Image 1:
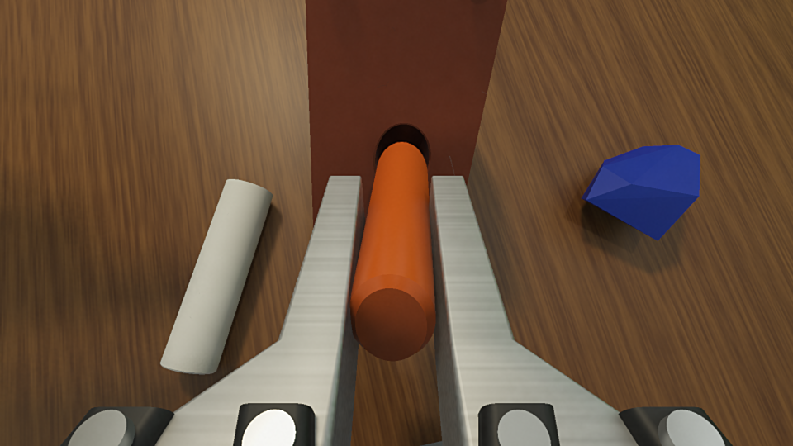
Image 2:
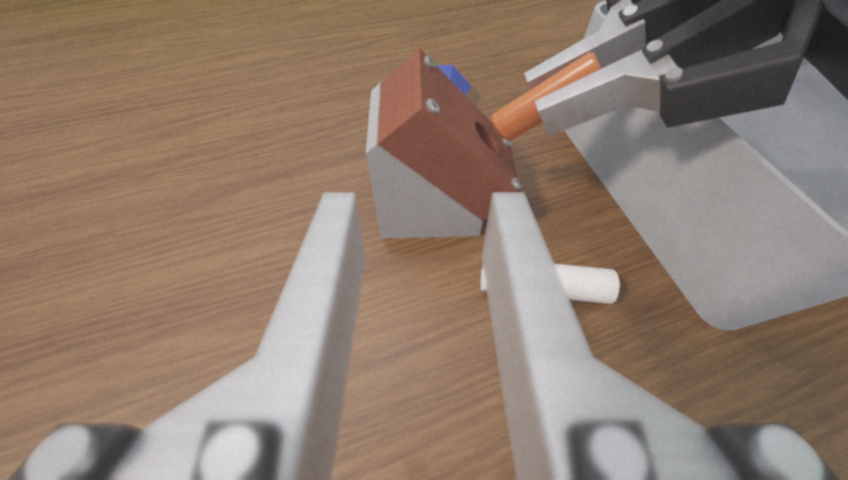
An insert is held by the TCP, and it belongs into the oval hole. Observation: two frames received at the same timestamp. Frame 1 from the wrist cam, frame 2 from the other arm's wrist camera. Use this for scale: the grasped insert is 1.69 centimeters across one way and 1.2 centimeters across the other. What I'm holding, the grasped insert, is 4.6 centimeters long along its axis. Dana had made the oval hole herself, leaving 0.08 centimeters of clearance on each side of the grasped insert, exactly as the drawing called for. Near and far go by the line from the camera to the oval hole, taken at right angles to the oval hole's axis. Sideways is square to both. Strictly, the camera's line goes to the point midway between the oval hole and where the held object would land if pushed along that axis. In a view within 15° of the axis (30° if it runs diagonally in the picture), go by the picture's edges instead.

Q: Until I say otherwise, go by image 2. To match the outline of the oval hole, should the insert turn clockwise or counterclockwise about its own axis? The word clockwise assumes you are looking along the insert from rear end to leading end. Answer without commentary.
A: Clockwise

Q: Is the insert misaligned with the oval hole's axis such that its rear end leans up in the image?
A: No

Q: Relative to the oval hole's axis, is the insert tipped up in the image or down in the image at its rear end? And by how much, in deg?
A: Down, 3 deg

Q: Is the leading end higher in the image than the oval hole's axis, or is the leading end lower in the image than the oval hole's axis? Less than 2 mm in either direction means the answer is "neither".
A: neither
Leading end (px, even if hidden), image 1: [402, 174]
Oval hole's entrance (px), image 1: [402, 160]
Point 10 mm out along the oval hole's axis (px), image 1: [402, 178]
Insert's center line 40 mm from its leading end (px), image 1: [393, 296]
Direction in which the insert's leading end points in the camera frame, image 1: [0.04, -0.56, 0.83]
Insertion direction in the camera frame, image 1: [0.01, -0.54, 0.84]
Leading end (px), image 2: [499, 129]
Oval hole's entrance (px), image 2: [486, 136]
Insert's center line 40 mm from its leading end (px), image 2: [586, 76]
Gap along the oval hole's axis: 7 mm
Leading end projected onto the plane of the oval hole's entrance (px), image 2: [487, 137]
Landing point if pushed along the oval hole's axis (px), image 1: [401, 162]
